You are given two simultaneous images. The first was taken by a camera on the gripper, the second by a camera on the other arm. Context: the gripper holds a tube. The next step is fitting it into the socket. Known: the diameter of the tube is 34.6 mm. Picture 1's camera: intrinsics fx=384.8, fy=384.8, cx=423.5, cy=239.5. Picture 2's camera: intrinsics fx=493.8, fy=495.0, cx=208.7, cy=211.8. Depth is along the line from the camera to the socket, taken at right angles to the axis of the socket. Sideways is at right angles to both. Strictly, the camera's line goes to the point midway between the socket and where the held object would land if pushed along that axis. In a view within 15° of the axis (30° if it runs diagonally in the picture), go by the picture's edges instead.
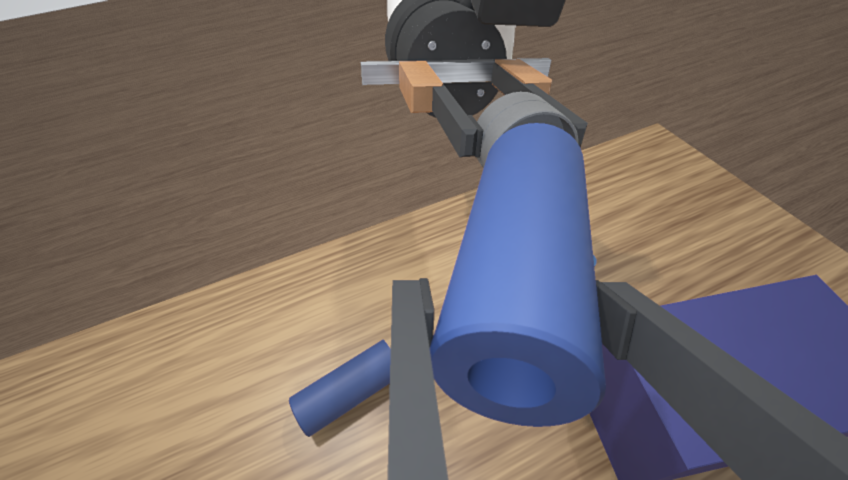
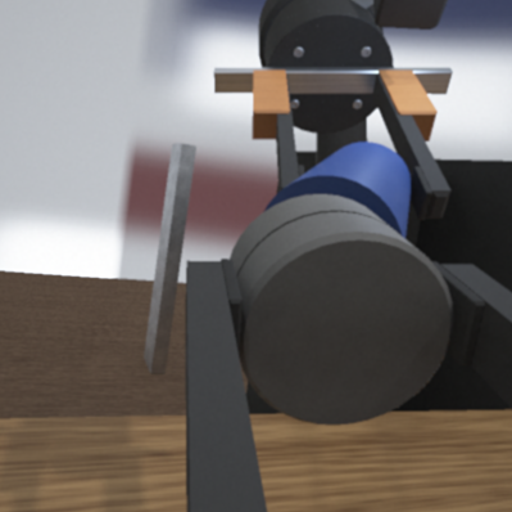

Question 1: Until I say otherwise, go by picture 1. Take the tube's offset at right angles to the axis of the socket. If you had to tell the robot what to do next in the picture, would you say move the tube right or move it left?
I'd say move it right.

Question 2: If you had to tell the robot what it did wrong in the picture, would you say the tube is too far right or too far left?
I'd say it's too far left.

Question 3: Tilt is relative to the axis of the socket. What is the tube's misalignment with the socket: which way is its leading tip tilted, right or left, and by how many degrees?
Right, 20 degrees

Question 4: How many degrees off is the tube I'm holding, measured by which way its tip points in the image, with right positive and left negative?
20°

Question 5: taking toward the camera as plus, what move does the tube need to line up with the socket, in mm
-6.0 mm

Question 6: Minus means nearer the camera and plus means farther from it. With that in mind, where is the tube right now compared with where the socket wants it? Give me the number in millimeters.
-6.0 mm

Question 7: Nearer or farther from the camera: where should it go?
farther
